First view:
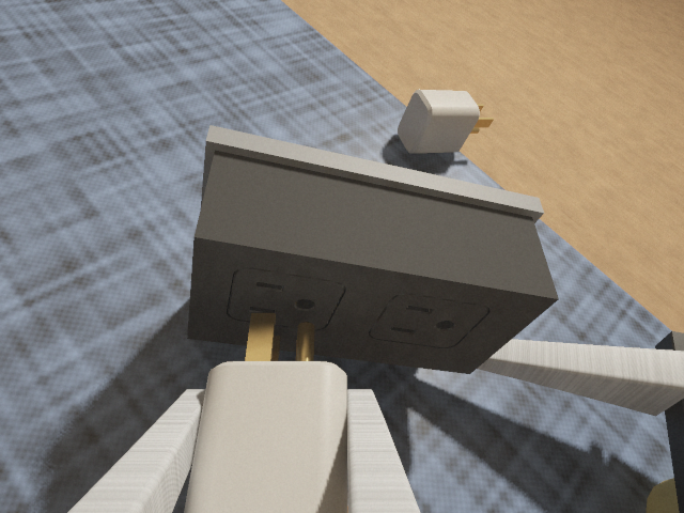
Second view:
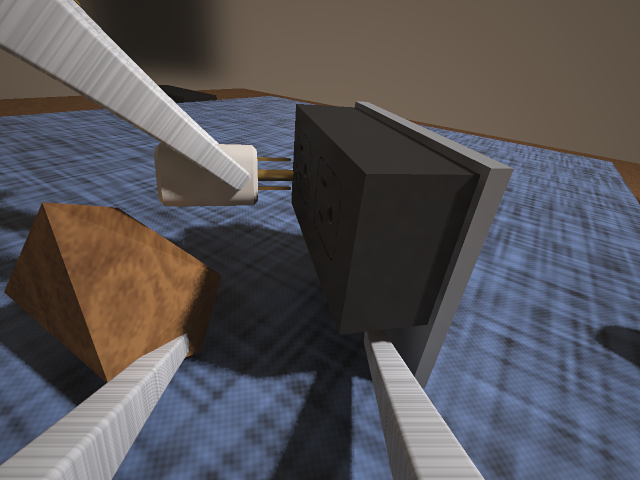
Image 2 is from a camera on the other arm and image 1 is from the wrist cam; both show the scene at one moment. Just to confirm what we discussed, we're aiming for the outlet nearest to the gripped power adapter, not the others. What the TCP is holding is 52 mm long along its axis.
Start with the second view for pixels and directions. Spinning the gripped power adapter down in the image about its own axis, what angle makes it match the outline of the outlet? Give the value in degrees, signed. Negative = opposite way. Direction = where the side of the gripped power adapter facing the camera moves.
+15.9

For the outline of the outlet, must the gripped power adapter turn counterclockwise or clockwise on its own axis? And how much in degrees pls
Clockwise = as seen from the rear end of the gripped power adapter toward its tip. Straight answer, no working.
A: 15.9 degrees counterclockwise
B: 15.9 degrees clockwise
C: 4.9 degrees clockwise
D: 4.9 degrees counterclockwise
B

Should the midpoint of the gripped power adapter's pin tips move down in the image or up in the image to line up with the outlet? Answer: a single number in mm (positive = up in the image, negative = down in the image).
+3.9

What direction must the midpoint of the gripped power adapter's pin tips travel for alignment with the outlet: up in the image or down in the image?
up
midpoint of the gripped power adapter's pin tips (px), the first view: (285, 325)
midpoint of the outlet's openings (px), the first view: (284, 302)
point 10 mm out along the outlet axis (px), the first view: (281, 334)
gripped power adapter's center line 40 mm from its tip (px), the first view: (272, 480)
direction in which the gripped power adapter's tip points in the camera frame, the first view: [0.00, -0.79, 0.61]
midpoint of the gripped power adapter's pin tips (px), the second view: (291, 174)
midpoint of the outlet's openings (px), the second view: (302, 165)
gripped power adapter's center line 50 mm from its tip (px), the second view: (170, 173)
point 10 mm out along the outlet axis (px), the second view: (280, 165)
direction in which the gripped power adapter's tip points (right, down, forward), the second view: [0.97, -0.04, 0.24]
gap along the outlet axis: 5.0 mm
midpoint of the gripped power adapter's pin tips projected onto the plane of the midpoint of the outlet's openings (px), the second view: (302, 174)
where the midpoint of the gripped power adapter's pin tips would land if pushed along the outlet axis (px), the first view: (286, 309)

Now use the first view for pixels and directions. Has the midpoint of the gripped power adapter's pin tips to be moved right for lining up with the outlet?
no

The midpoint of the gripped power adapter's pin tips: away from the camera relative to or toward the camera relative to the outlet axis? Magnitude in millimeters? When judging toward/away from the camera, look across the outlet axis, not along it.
away, 3.8 mm

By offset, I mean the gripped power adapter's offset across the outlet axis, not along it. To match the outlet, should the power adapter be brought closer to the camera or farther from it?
Closer

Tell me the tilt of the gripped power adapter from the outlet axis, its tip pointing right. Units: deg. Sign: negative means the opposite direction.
0.0
